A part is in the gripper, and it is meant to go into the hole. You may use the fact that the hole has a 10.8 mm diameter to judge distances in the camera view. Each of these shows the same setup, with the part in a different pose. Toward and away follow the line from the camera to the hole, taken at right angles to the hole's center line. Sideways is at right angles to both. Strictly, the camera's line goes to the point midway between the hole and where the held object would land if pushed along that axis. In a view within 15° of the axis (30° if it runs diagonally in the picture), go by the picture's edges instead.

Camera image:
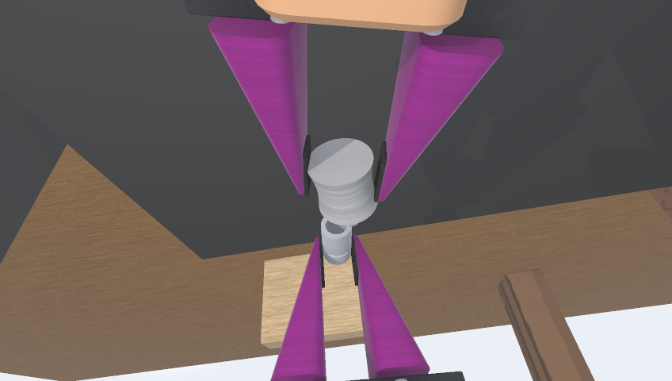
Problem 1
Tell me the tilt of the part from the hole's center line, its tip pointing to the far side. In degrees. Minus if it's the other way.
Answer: -1

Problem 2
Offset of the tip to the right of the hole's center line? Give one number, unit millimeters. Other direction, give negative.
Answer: 8.2
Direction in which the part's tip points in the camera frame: [0.16, 0.66, 0.74]

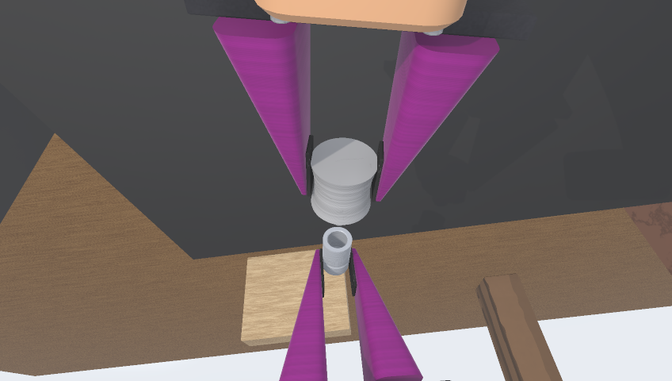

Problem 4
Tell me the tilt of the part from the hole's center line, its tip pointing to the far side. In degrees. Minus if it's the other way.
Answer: 0

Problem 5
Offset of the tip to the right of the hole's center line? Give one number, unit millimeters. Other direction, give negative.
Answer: 0.0
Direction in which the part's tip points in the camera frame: [-0.04, 0.65, 0.76]

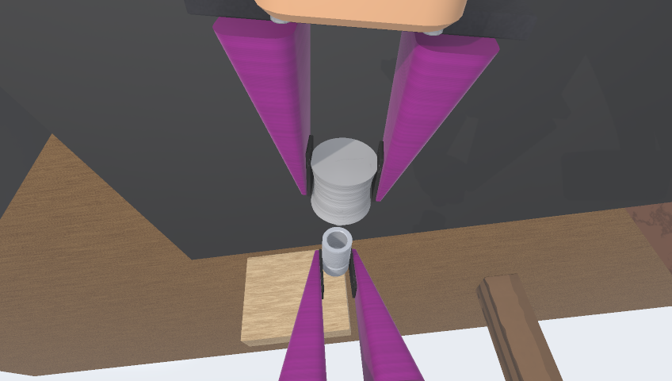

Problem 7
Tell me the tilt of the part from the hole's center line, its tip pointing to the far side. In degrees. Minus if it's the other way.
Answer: 0

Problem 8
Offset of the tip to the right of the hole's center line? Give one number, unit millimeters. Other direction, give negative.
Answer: 0.1
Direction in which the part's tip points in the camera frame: [-0.04, 0.65, 0.76]

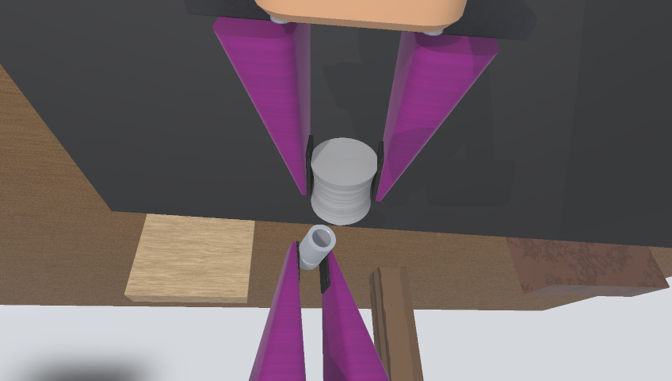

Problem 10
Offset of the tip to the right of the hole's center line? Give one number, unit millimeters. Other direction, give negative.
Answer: 1.7
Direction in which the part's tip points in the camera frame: [-0.04, 0.65, 0.76]
